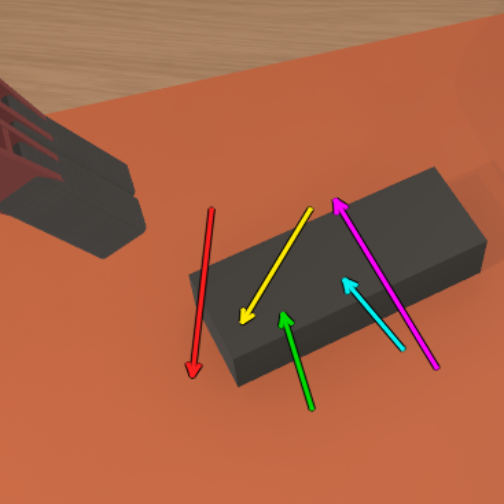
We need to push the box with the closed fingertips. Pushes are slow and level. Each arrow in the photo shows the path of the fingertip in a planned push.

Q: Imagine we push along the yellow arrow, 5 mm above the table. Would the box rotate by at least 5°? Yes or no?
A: Yes
